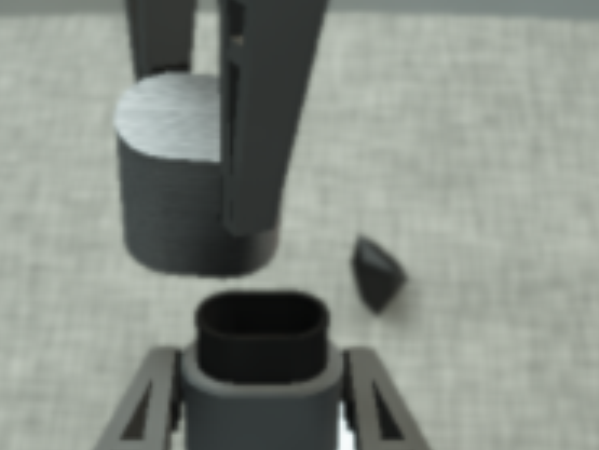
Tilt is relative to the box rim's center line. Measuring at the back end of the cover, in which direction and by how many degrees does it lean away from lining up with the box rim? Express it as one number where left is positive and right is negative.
-2°
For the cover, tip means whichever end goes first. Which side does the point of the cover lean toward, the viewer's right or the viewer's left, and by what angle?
The viewer's left, 2°
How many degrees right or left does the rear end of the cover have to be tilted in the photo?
2° left.
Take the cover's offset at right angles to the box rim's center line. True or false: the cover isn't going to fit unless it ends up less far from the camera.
True
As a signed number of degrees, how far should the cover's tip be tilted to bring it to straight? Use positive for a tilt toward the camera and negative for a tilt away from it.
+19°
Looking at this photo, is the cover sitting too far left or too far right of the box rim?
It's sitting too far left.
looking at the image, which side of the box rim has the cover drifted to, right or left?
left
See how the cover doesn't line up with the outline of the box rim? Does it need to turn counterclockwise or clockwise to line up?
counterclockwise
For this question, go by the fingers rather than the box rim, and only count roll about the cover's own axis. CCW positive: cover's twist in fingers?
-31°
